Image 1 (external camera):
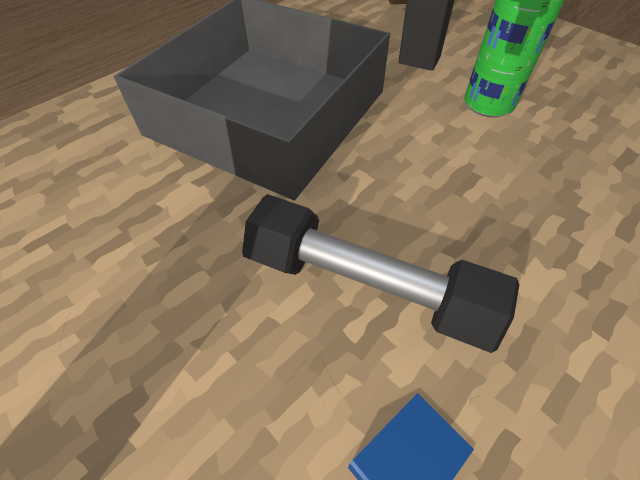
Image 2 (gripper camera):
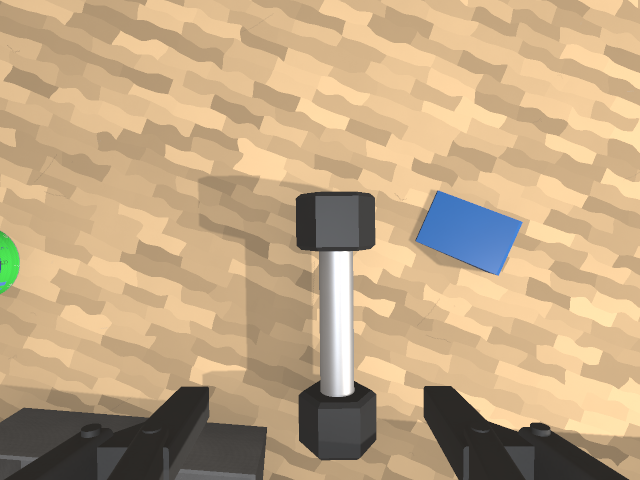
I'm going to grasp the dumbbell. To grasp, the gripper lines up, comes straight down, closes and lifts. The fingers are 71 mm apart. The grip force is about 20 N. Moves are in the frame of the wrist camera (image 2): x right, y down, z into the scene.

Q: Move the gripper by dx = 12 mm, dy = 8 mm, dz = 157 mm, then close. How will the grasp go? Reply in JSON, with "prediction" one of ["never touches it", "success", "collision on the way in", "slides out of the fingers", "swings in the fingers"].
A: {"prediction": "slides out of the fingers"}
